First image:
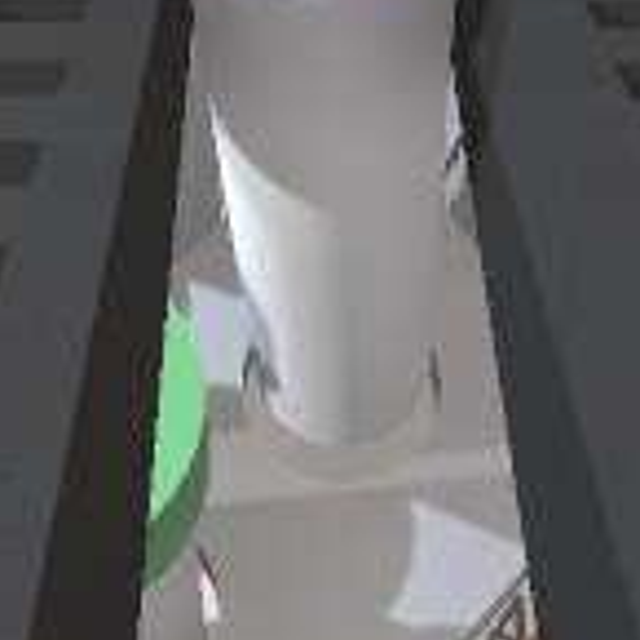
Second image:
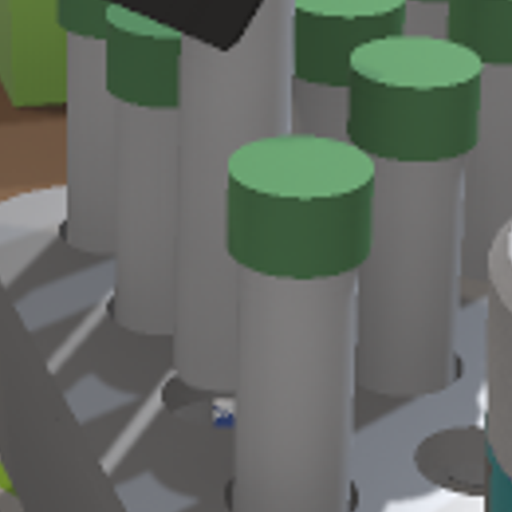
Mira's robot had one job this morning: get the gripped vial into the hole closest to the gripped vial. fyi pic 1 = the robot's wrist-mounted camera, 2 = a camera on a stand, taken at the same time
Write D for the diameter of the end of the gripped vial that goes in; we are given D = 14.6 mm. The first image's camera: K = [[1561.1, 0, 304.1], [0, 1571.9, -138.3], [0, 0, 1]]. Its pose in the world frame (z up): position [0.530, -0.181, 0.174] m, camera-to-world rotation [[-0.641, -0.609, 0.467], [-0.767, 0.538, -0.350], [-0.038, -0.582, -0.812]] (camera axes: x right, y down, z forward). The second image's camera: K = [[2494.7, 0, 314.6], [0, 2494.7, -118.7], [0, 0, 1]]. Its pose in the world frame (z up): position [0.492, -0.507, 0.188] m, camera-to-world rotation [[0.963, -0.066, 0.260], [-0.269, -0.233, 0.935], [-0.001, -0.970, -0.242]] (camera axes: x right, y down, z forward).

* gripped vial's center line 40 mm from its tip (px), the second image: [235, 92]
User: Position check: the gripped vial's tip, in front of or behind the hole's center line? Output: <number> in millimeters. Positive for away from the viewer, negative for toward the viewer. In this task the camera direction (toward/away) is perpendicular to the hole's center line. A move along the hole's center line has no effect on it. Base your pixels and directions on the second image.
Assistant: -0.2
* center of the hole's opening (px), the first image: [341, 381]
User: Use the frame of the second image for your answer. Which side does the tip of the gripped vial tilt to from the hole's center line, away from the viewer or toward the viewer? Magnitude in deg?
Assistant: toward, 3 deg
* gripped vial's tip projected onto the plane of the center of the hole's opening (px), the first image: [341, 376]
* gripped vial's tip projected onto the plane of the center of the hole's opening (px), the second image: [227, 395]
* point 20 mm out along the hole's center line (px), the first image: [351, 281]
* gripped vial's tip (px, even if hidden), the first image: [342, 361]
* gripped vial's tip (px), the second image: [227, 373]
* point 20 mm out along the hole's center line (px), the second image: [227, 260]
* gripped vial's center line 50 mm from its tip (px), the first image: [326, 48]
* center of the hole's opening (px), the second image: [224, 394]
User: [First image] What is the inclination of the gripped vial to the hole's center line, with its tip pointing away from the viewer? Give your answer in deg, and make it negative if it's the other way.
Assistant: 2
